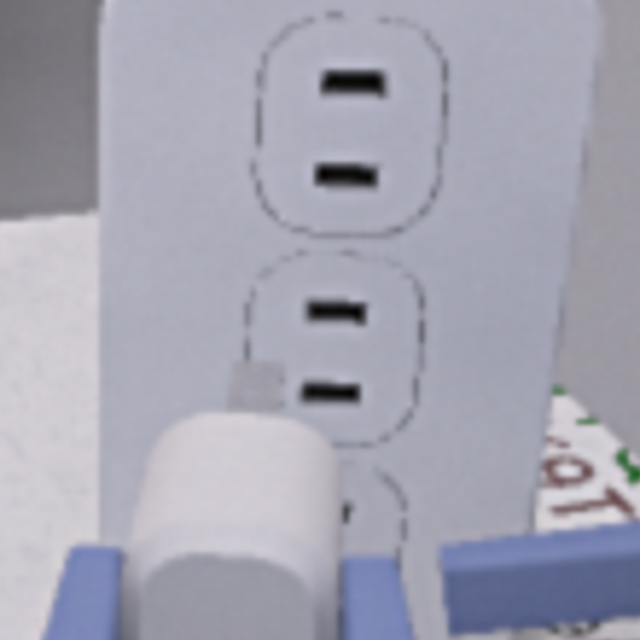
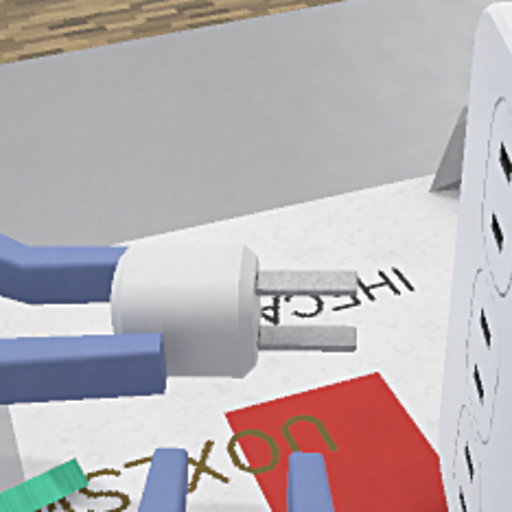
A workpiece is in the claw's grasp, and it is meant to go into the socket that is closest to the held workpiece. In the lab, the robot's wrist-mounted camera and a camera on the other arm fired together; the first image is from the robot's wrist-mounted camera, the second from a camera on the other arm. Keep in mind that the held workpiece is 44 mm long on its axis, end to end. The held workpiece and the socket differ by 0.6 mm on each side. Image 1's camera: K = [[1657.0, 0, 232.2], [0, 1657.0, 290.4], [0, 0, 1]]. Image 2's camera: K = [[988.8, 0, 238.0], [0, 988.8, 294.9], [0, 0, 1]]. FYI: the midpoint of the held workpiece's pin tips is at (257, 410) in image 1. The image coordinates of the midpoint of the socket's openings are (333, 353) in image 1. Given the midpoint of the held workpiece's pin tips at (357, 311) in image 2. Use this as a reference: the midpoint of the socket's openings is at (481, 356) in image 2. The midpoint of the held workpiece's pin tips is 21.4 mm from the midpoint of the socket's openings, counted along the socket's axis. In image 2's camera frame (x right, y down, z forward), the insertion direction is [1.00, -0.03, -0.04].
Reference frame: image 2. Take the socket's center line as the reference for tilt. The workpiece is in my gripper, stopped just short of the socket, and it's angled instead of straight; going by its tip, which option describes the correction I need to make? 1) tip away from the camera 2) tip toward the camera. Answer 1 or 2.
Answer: 1
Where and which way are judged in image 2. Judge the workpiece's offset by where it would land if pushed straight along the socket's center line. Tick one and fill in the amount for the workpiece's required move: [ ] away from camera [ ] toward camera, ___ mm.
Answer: Toward camera, 6.3 mm
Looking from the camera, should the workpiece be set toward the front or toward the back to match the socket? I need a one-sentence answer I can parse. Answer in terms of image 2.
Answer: It should be set toward the front.
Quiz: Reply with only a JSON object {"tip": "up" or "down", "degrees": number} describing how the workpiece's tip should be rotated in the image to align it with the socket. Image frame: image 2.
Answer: {"tip": "up", "degrees": 2}
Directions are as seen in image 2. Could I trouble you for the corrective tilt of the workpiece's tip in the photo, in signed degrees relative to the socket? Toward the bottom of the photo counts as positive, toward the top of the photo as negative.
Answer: -2°
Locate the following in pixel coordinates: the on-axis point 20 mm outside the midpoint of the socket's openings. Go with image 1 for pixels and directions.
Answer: (339, 428)
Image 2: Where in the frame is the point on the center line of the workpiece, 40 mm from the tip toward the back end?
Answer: (145, 309)
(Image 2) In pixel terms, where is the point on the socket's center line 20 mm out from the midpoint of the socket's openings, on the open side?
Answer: (369, 359)
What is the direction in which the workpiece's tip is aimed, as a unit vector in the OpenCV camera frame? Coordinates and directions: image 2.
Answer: [1.00, 0.01, -0.10]
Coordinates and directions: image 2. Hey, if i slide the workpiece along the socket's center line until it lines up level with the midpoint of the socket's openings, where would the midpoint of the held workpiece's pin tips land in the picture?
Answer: (473, 308)
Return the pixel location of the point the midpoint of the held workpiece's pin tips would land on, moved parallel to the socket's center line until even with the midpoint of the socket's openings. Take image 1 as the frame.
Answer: (258, 330)
